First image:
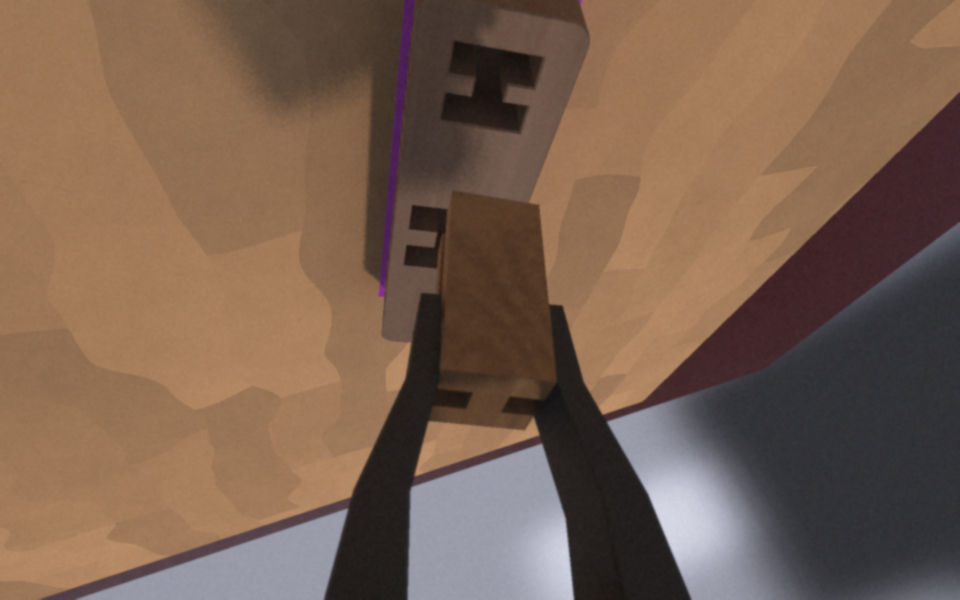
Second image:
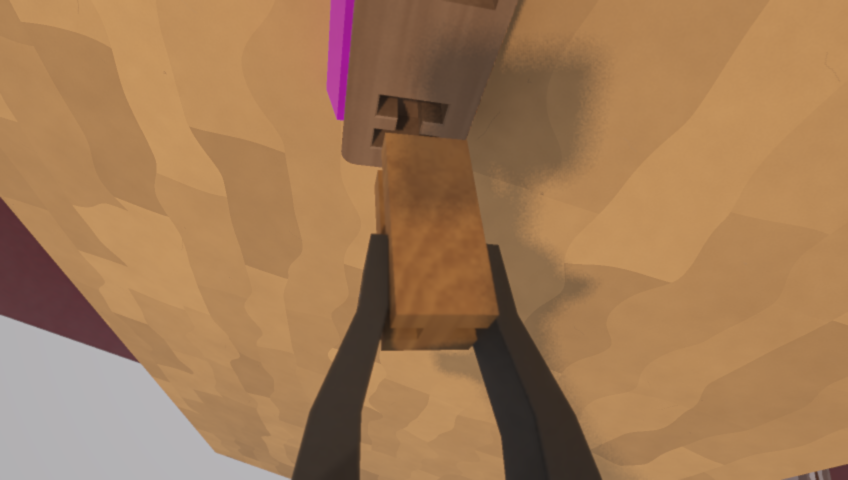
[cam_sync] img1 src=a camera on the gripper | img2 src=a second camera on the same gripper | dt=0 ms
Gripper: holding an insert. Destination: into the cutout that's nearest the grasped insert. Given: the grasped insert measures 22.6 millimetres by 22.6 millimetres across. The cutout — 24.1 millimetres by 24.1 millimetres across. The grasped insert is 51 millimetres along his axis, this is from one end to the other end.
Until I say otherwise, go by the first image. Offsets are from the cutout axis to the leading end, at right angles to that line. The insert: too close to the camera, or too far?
Too far

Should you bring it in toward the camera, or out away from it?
In toward the camera

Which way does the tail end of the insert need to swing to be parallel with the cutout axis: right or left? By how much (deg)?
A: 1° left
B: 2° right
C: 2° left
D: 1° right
B

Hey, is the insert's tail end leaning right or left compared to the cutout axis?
Left

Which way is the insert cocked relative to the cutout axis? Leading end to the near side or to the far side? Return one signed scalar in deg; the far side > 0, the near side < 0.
4

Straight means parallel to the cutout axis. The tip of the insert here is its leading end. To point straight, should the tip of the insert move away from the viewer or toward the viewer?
toward
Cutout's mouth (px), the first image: (489, 91)
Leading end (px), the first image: (486, 229)
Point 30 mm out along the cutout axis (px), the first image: (496, 162)
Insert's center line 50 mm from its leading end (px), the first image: (487, 396)
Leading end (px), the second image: (418, 164)
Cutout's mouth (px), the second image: (408, 127)
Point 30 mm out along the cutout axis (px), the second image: (410, 190)
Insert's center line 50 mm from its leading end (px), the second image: (435, 328)
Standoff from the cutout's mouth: 35.7 mm
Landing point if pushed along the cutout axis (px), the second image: (414, 85)
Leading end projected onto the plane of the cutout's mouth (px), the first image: (480, 143)

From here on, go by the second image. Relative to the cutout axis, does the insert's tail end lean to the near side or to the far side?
Far side

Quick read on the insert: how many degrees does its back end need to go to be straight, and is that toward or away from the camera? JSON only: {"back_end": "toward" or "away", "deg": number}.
{"back_end": "toward", "deg": 3}
